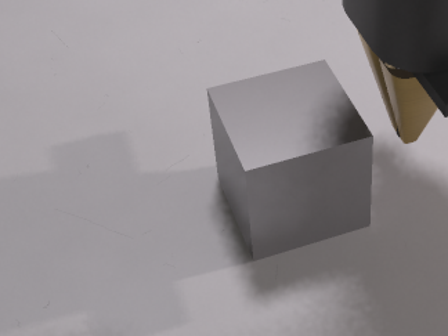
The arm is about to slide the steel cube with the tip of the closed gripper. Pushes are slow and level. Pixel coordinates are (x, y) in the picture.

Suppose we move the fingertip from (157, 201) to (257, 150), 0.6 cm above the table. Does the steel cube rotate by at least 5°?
Yes

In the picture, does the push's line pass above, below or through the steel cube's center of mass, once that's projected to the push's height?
Above it

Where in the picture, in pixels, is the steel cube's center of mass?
(289, 158)

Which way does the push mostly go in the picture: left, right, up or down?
right
